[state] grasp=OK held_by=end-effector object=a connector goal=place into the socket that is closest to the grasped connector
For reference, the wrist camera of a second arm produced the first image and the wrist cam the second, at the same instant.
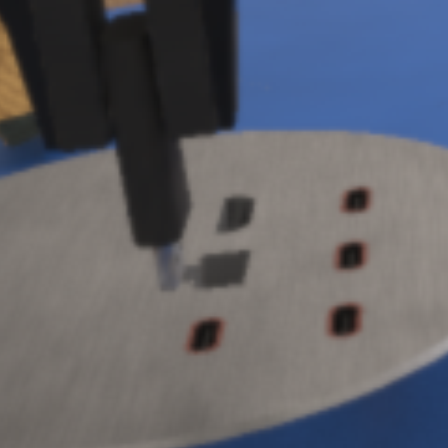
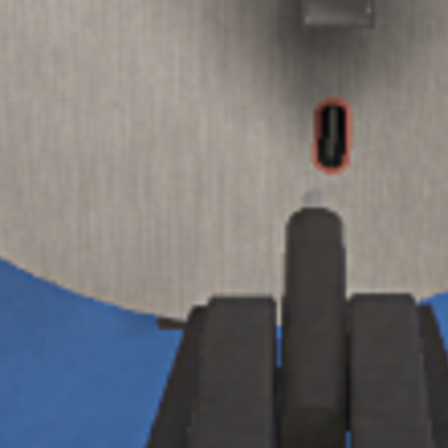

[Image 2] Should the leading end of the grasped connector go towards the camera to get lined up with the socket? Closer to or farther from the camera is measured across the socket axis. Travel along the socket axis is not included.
Yes

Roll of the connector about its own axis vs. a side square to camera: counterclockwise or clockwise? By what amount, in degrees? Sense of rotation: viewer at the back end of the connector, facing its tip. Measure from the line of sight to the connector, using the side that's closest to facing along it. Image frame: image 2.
Clockwise, 1 deg

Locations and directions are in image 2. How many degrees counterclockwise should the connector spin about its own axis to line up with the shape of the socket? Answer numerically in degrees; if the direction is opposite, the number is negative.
0

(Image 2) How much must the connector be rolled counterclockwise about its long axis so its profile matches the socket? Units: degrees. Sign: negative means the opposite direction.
0
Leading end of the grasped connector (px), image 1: [173, 278]
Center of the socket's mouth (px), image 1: [205, 335]
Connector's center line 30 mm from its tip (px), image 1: [131, 48]
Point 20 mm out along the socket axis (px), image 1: [180, 190]
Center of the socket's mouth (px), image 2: [332, 136]
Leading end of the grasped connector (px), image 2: [313, 220]
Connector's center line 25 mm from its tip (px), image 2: [312, 396]
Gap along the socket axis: 10.1 mm
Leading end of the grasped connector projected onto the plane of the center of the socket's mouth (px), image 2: [314, 166]
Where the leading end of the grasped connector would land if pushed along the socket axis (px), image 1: [186, 351]
